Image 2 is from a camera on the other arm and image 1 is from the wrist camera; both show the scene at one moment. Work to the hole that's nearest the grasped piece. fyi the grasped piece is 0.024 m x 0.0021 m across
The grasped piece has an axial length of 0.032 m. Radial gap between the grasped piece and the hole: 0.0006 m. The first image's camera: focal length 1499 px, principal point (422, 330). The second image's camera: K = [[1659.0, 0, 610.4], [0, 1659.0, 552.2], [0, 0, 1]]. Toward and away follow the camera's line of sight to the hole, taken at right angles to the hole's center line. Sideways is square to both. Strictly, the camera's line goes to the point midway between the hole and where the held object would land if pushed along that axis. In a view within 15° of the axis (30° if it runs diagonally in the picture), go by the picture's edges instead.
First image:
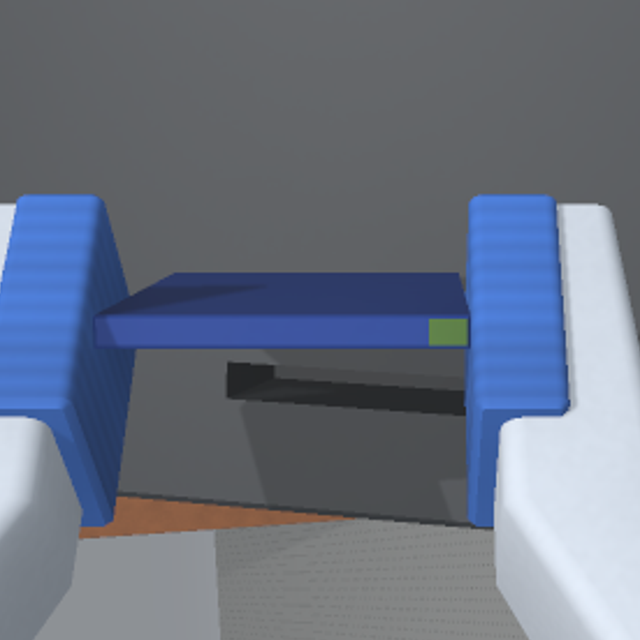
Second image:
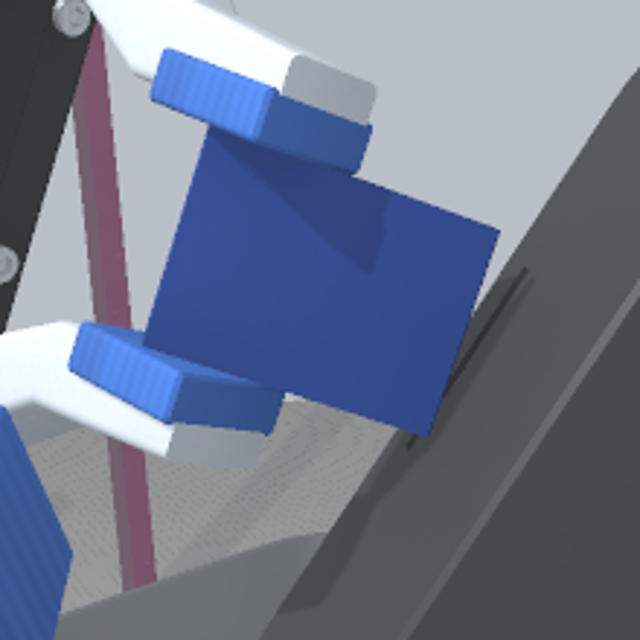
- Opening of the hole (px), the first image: (362, 389)
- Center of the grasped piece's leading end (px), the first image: (316, 284)
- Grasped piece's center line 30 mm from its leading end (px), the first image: (284, 328)
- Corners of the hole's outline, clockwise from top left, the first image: (226, 361), (504, 380), (503, 419), (226, 398)
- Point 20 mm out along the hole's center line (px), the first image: (287, 431)
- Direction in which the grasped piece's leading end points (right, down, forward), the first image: [0.00, -0.13, 0.99]
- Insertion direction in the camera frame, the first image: [0.24, -0.12, 0.96]
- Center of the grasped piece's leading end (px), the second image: (463, 334)
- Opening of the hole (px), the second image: (465, 359)
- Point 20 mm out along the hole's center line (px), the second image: (317, 264)
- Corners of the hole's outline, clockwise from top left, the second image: (524, 266), (528, 270), (408, 453), (405, 445)
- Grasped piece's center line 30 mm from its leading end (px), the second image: (193, 242)
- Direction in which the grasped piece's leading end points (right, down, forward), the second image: [0.91, 0.28, 0.30]
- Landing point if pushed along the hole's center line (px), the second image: (492, 353)
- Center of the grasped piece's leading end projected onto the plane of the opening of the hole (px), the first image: (330, 280)
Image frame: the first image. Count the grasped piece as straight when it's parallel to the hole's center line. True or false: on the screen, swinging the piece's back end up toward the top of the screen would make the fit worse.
False
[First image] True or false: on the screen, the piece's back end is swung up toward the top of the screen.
False
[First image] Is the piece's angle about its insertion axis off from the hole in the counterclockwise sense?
Yes.
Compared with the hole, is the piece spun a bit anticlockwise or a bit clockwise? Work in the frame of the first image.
anticlockwise
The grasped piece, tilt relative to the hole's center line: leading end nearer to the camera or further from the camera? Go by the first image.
Further
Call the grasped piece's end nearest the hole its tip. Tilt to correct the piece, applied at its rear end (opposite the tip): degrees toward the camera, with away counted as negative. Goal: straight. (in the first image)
-13°
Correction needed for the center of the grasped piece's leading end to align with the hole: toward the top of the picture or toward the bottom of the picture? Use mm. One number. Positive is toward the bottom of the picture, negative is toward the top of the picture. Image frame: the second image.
2.3
